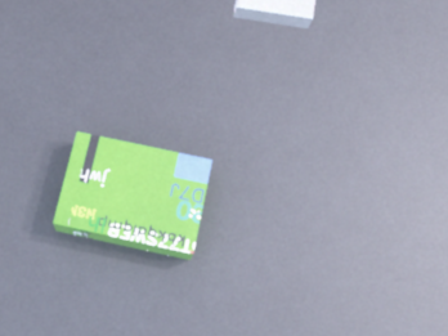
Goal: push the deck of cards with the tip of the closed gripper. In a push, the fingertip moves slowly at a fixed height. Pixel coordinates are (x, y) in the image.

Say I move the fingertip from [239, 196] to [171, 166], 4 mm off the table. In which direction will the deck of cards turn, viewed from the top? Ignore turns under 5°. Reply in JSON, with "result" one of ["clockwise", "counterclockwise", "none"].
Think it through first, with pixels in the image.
In the image, it goes mostly left.
The center of mass is at [133, 195].
The push's line passes above the center of mass.
Pushing left, above the center of mass, turns it counterclockwise.
Answer: {"result": "counterclockwise"}
